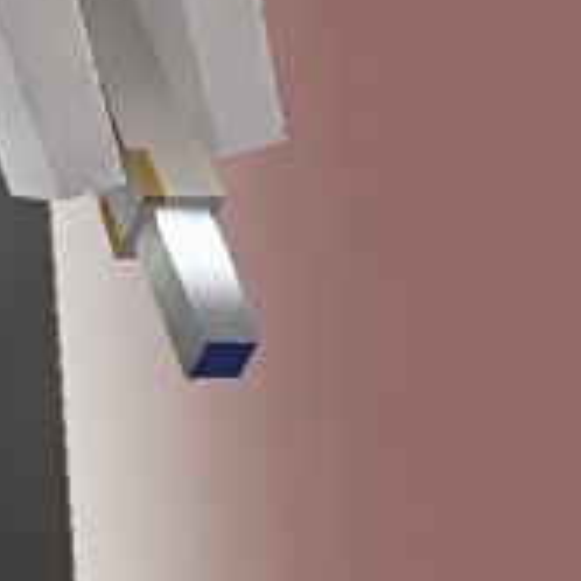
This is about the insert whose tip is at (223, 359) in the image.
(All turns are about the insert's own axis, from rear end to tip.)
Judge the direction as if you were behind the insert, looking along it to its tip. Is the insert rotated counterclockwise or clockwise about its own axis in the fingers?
counterclockwise

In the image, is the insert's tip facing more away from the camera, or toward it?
toward
